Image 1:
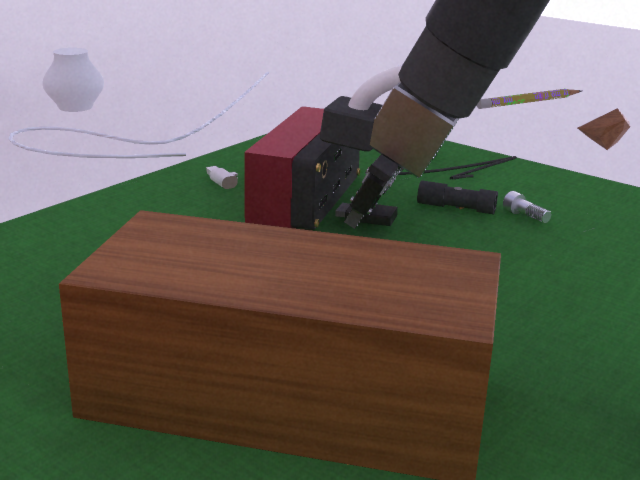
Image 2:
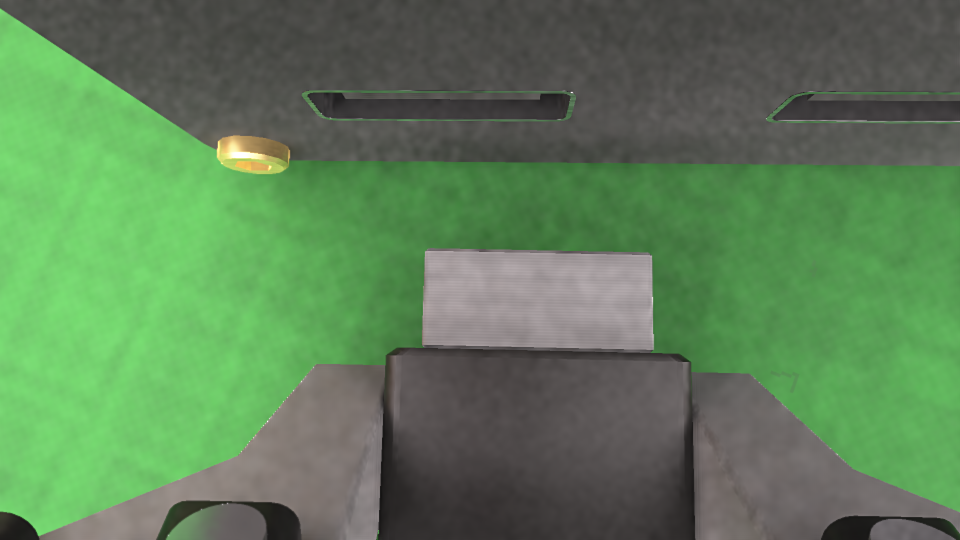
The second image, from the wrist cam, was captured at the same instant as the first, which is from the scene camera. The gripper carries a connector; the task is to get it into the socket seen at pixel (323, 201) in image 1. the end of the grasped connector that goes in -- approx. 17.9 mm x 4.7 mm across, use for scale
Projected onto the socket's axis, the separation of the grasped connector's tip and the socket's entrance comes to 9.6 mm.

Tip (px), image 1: (338, 209)
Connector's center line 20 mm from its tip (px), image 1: (365, 212)
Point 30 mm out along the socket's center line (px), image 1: (363, 207)
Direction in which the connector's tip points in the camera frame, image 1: [-0.95, -0.13, 0.27]
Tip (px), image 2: (536, 254)
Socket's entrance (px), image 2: (440, 106)
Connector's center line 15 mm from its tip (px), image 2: (534, 443)
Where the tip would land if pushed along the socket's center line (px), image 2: (537, 140)
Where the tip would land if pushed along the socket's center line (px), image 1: (326, 207)
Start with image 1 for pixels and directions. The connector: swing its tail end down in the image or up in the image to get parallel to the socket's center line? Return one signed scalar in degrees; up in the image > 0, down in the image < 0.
-1
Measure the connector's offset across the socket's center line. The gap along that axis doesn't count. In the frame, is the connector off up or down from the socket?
down
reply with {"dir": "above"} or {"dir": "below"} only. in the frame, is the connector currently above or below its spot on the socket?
{"dir": "below"}
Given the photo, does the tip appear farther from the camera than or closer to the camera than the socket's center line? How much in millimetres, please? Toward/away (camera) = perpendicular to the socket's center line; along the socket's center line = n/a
9.7 mm farther
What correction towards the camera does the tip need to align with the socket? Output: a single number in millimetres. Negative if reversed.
9.7
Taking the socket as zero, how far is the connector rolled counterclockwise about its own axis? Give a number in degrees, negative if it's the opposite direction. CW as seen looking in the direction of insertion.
-2
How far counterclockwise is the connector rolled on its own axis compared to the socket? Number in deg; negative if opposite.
-2
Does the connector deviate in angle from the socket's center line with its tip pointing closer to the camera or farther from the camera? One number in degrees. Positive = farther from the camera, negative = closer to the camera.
0
